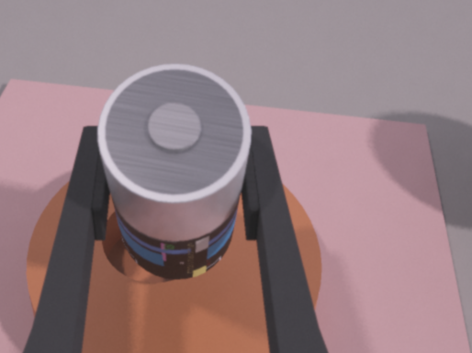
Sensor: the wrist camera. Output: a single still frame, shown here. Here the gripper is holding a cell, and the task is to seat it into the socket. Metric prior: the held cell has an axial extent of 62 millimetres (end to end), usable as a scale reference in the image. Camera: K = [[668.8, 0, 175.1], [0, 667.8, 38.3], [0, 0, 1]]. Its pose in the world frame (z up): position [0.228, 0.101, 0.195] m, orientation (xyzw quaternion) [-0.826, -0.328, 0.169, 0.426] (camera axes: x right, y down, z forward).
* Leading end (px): (176, 221)
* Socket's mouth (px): (155, 235)
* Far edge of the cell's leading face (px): (175, 168)
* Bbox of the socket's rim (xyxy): [102, 194, 209, 282]
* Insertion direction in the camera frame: [0.00, 0.81, 0.58]
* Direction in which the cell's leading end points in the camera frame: [0.01, 0.56, 0.83]
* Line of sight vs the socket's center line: 38 deg
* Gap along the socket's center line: 16.0 mm
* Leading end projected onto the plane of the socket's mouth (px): (176, 255)
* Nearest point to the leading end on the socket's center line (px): (154, 201)

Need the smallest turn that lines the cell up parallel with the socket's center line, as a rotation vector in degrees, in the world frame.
[-16, -14, 0]

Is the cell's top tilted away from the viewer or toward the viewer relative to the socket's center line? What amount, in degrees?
Toward, 21 deg

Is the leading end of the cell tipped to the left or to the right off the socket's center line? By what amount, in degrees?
Right, 1 deg

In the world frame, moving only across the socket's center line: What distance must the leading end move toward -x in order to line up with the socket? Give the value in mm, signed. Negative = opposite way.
9.9

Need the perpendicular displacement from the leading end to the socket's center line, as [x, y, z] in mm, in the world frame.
[-9.9, 0.9, 0.0]

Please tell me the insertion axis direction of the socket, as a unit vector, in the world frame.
[0.00, 0.00, -1.00]

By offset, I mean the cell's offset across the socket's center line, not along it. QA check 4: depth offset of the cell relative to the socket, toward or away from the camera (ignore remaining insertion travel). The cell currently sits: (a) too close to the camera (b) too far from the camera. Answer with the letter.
a

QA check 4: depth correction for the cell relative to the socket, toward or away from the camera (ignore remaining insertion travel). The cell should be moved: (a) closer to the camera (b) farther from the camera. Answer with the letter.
b
